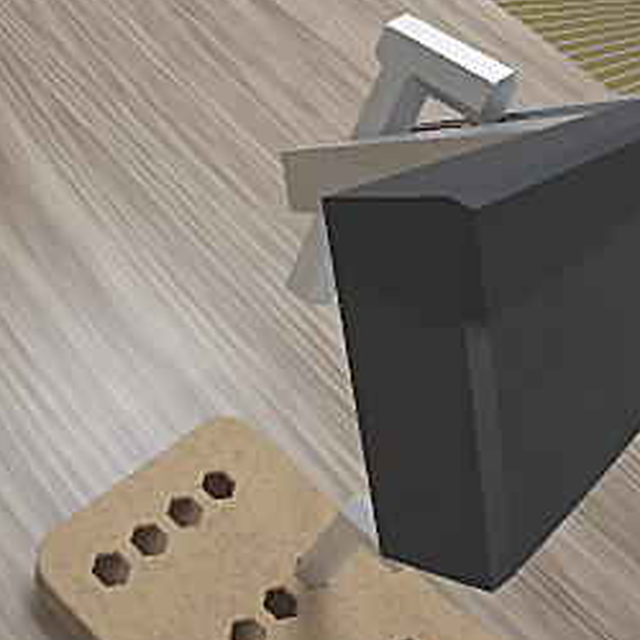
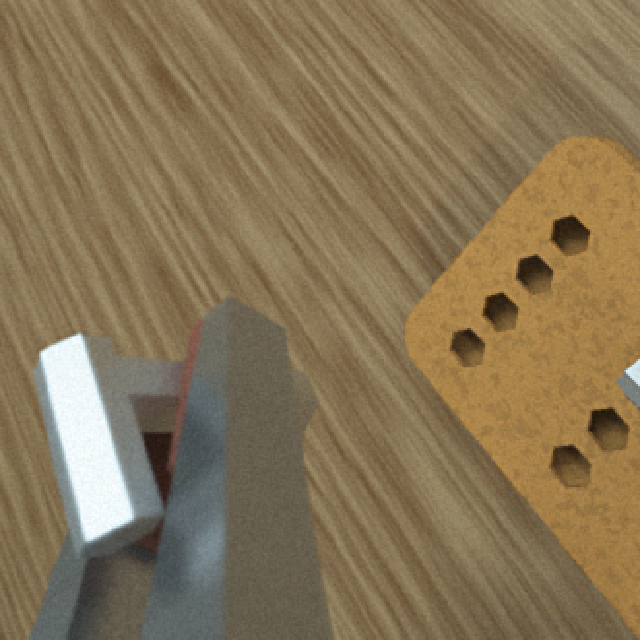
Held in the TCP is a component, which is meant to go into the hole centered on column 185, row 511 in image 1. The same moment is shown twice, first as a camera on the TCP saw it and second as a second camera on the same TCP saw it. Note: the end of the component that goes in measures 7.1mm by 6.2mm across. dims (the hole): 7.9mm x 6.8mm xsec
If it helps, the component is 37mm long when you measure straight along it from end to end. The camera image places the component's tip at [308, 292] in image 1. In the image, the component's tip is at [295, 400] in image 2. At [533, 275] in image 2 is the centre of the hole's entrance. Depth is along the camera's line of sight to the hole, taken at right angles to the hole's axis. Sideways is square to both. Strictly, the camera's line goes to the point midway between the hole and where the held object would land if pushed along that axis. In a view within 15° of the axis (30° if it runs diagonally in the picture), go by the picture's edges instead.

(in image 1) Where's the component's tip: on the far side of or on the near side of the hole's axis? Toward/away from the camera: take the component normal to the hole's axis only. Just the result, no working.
near side
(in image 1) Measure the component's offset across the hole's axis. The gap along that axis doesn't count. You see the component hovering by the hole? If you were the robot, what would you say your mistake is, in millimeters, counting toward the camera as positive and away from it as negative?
+5.8 mm
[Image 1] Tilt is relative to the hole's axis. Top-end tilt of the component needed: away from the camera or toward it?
The top end needs tilting 14.7° toward the camera.
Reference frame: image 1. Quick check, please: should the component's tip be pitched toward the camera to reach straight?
No
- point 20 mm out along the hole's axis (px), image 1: [210, 463]
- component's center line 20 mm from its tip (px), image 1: [370, 156]
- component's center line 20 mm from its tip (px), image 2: [185, 396]
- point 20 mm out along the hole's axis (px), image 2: [490, 289]
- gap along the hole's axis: 73.7 mm
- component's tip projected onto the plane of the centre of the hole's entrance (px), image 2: [528, 305]
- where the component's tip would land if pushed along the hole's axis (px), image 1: [179, 535]
